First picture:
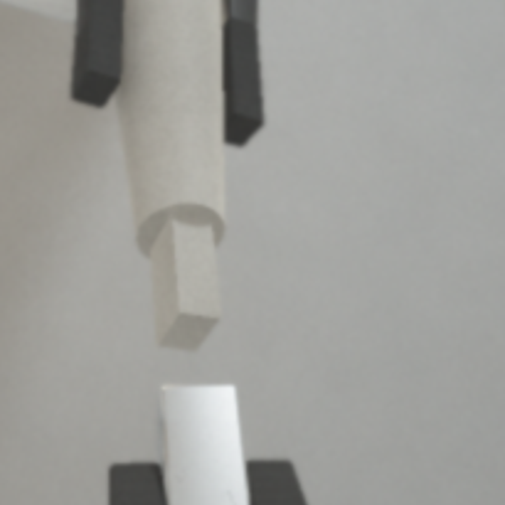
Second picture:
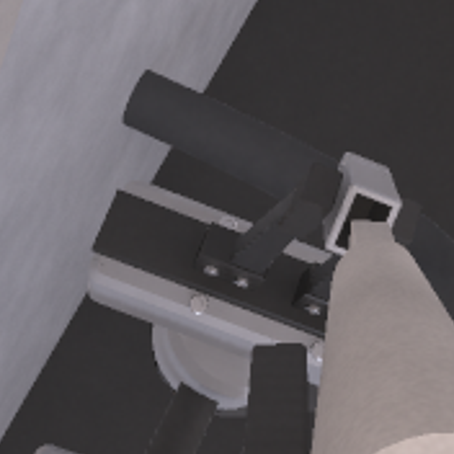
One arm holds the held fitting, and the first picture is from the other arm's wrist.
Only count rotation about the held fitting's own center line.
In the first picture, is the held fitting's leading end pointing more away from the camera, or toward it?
Toward
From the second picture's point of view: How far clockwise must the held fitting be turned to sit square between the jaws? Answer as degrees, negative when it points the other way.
-5.1
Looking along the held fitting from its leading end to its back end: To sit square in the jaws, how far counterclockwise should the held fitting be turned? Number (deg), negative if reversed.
-5.1
